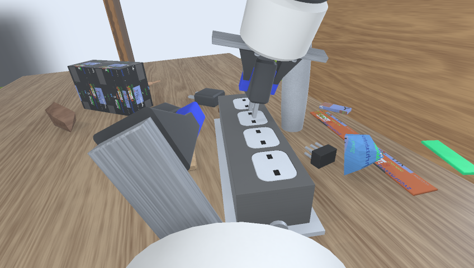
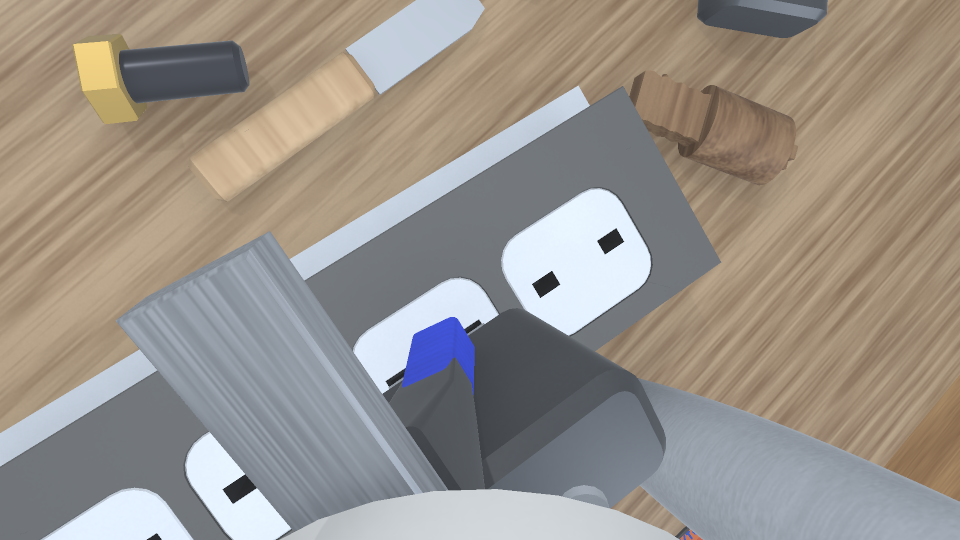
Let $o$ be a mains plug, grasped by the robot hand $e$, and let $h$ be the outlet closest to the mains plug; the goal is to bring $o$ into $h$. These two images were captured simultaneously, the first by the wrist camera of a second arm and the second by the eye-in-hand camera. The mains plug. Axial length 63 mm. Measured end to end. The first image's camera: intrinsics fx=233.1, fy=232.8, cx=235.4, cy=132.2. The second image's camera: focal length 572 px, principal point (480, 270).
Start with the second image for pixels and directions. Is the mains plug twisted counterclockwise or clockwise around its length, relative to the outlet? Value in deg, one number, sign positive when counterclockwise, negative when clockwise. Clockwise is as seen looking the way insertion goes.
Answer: 0
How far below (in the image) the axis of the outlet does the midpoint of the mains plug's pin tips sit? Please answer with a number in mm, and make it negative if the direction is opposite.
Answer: 0
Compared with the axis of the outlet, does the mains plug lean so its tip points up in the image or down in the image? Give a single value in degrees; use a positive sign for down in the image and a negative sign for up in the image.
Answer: -10
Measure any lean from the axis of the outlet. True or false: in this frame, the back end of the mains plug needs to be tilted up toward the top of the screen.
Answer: True
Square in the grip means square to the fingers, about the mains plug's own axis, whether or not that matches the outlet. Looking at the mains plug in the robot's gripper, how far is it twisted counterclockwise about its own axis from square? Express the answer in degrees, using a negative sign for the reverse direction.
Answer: 0
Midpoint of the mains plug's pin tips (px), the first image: (251, 113)
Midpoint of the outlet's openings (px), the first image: (251, 117)
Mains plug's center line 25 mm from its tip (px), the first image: (256, 92)
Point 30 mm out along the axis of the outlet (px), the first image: (251, 92)
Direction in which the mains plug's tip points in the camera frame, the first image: [-0.17, 0.89, 0.43]
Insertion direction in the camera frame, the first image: [0.05, 0.87, 0.48]
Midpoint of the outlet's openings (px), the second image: (437, 356)
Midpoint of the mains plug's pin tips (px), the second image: (440, 360)
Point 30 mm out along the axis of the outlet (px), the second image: (456, 379)
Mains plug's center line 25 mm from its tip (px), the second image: (472, 398)
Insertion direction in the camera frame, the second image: [-0.21, -0.01, 0.98]
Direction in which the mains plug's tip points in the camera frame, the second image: [-0.34, -0.18, 0.92]
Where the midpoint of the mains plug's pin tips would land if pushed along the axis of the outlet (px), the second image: (437, 356)
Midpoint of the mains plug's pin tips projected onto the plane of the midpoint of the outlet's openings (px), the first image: (251, 117)
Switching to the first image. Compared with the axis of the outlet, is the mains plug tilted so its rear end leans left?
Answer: No
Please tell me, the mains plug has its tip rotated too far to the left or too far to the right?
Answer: Too far to the left.
